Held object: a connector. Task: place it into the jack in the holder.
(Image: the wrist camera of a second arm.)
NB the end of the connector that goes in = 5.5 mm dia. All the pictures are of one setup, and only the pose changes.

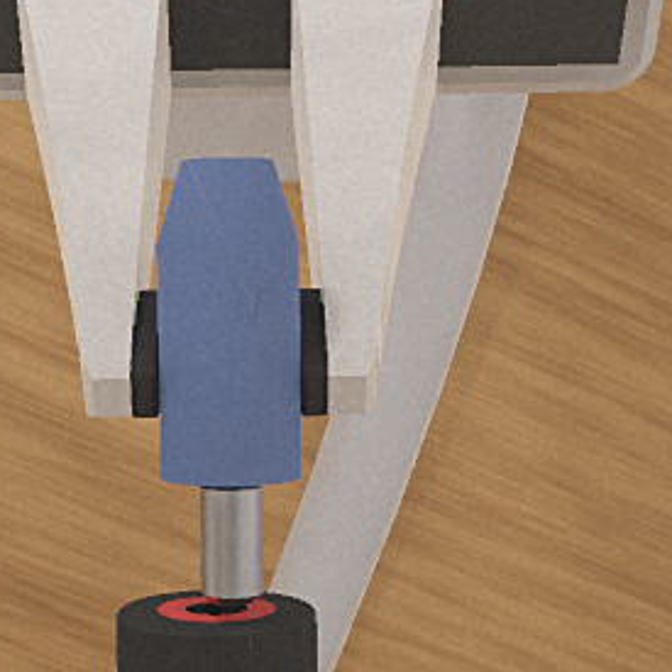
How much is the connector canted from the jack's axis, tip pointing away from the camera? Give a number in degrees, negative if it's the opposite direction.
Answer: 0.0
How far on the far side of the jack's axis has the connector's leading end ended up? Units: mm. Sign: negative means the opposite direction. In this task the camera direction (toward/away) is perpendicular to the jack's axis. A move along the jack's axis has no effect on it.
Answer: -4.7
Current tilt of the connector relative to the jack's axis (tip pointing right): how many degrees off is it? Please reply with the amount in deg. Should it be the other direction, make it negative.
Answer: 0.0
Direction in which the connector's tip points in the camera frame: [0.01, 1.00, 0.07]

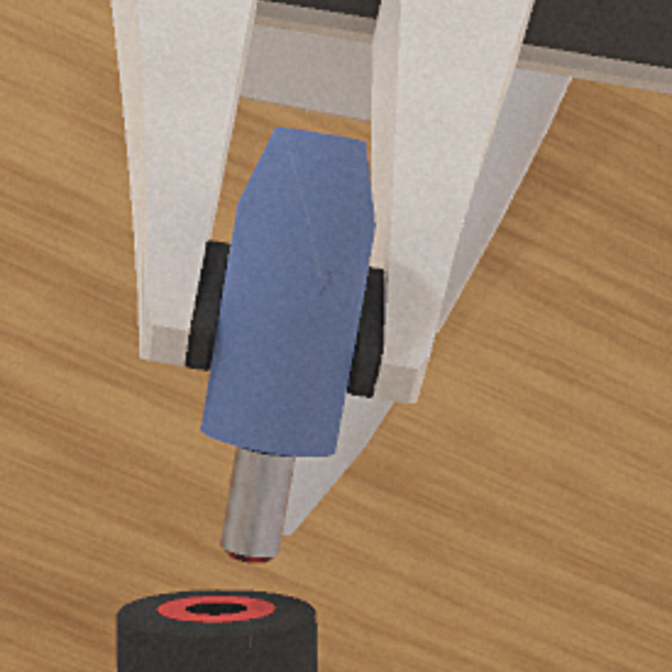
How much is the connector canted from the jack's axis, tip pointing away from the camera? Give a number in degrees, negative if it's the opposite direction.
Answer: +4.5
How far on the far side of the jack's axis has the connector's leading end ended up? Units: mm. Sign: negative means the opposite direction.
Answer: -0.2
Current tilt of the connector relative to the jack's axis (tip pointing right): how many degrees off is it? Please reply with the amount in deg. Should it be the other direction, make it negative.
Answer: -10.1
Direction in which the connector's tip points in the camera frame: [-0.16, 0.98, 0.15]
